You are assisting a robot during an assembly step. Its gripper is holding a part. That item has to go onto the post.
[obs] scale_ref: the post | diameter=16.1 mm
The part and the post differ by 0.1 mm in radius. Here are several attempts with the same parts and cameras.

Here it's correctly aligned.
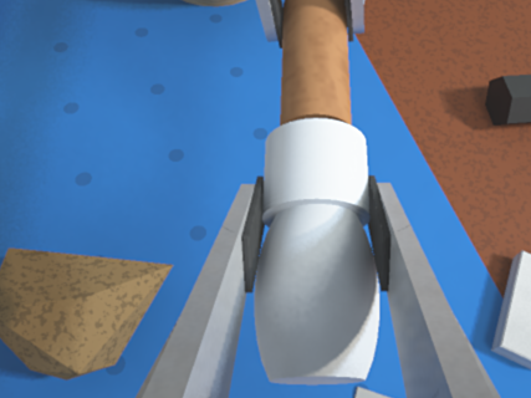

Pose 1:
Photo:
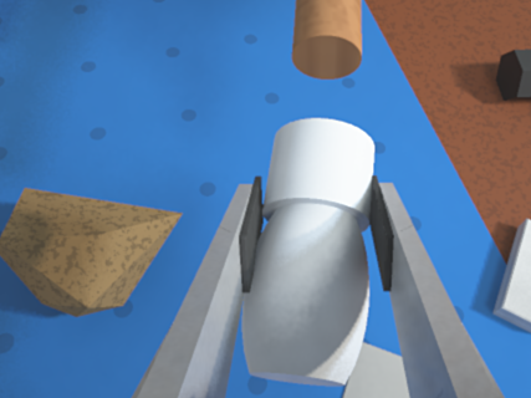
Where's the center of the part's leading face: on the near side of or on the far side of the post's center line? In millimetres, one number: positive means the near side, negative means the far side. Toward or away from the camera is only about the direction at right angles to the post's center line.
-5.4
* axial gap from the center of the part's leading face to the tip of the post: 19.3 mm

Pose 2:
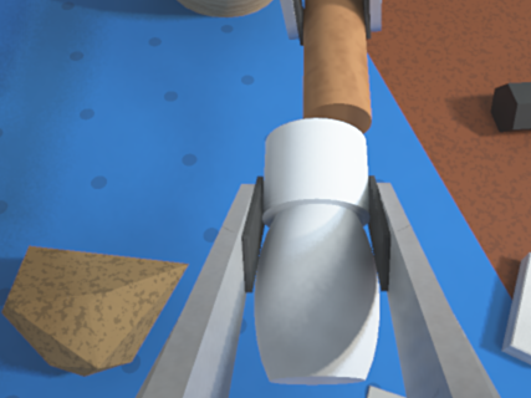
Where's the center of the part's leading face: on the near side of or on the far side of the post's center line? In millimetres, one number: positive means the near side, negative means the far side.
+3.4
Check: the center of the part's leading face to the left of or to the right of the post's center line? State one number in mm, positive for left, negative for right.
+4.9
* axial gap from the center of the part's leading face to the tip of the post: 7.5 mm

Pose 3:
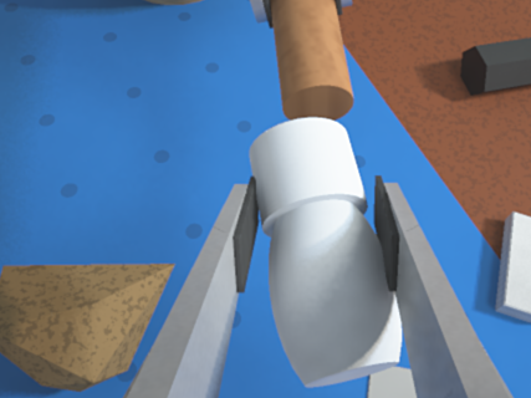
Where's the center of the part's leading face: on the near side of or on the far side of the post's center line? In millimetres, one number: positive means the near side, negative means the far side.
-2.3
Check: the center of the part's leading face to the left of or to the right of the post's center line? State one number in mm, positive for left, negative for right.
+5.6
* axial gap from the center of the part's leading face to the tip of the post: 8.0 mm

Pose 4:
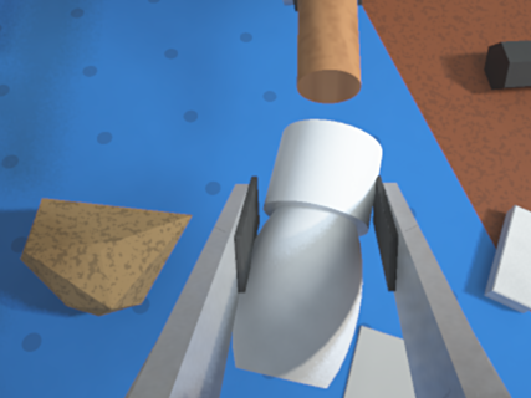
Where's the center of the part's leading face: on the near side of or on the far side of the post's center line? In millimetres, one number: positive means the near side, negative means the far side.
+8.7
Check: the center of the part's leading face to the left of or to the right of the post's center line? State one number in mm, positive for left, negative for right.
-0.5
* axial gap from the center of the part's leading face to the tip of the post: 19.7 mm

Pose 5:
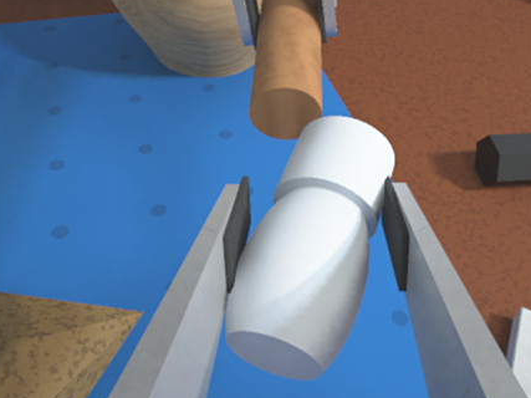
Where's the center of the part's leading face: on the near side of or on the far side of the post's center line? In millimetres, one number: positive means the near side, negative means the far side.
-7.2
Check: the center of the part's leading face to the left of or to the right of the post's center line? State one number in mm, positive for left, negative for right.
-13.4
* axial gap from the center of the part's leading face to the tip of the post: 4.5 mm

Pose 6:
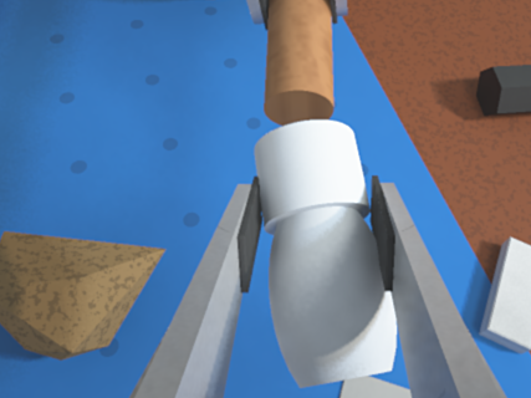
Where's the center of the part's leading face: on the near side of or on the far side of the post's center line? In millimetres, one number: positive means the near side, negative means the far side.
+1.6
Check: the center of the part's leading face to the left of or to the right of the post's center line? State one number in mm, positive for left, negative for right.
-1.2
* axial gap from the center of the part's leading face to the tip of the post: 9.5 mm
